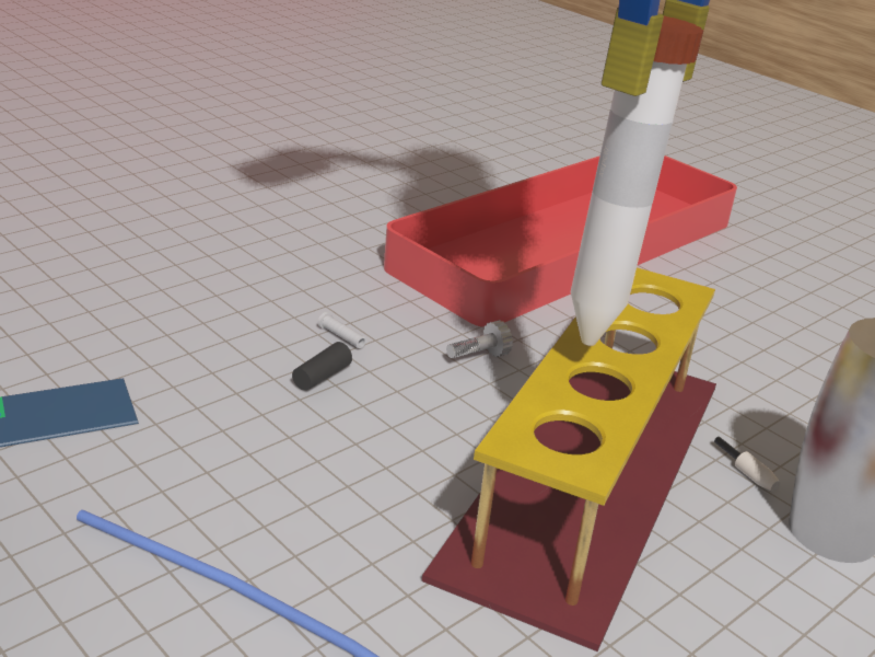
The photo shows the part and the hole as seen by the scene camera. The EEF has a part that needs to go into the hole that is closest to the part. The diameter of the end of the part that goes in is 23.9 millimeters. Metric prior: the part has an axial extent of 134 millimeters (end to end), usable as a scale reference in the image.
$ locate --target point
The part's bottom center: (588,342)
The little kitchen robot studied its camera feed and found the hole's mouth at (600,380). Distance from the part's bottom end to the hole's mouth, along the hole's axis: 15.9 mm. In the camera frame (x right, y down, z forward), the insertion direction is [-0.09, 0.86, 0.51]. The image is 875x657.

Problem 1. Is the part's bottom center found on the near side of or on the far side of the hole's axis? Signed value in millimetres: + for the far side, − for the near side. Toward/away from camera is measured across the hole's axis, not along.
+3
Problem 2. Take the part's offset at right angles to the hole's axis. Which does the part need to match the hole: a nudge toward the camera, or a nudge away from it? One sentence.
It needs a nudge toward the camera.
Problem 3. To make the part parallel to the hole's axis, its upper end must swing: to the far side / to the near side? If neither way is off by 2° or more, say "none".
near side
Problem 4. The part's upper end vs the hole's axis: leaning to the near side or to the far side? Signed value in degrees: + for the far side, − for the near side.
+3
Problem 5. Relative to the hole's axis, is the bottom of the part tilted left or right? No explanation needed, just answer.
left
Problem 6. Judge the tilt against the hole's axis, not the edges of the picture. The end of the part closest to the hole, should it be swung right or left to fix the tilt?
It should be swung right.
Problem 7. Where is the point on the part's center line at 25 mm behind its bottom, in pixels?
(600,289)
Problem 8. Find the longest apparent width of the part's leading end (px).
14
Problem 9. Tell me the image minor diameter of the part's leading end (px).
6
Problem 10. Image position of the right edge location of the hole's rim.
(632,387)
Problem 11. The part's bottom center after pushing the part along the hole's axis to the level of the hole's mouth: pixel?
(582,373)
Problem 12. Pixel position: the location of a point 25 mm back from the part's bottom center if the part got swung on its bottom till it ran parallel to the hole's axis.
(598,290)
